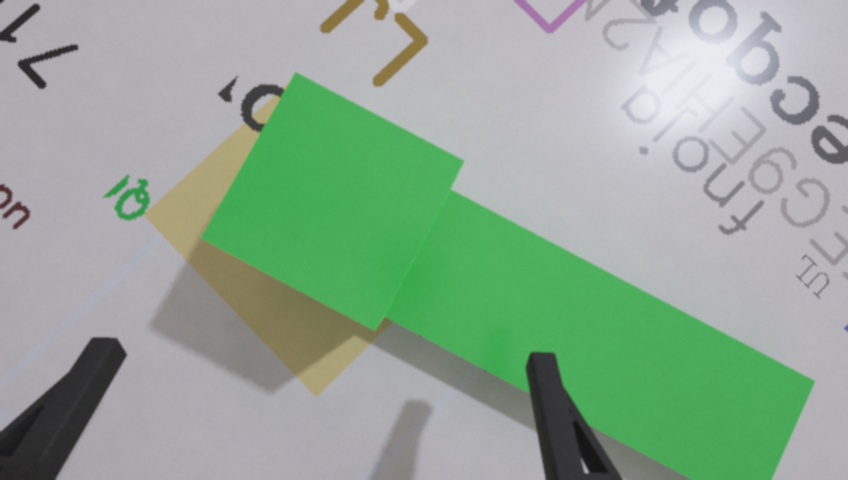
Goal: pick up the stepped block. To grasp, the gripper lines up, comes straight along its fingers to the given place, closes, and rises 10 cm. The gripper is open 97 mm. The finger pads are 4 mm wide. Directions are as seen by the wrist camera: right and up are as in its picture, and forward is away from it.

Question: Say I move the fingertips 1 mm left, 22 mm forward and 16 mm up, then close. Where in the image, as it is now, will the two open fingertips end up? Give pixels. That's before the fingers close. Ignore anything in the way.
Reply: (169, 272) and (506, 284)

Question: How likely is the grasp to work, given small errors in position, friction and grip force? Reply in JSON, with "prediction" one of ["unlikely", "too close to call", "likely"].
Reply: {"prediction": "unlikely"}

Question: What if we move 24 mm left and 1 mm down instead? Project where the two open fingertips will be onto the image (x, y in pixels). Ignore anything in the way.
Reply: (25, 351) and (429, 365)

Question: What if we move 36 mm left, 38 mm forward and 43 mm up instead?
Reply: (87, 184) and (390, 196)

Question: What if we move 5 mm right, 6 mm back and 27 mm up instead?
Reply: (130, 233) and (555, 250)

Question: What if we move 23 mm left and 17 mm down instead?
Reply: (26, 417) and (431, 429)
